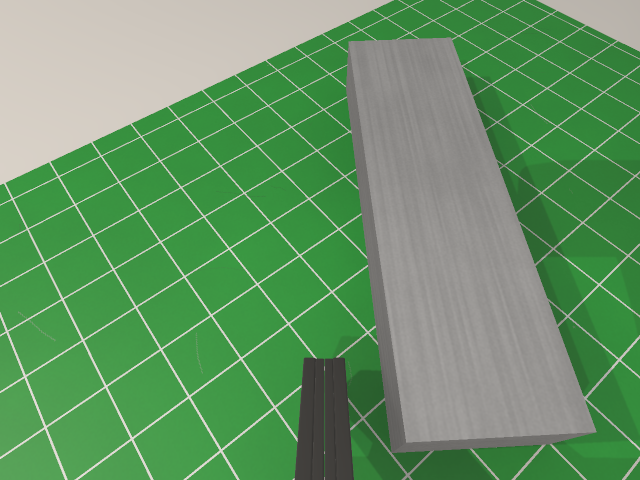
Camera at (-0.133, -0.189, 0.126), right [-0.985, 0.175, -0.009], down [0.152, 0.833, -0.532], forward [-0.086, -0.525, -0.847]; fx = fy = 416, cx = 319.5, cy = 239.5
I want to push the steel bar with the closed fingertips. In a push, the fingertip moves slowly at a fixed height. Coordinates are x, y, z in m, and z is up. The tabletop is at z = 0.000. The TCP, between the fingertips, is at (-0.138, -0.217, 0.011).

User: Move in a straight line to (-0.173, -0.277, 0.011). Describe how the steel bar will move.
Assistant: It slides along with almost no turn.

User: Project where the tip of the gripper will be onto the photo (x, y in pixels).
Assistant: (390, 187)

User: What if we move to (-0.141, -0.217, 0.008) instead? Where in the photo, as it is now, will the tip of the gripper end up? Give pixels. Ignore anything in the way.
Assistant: (334, 379)
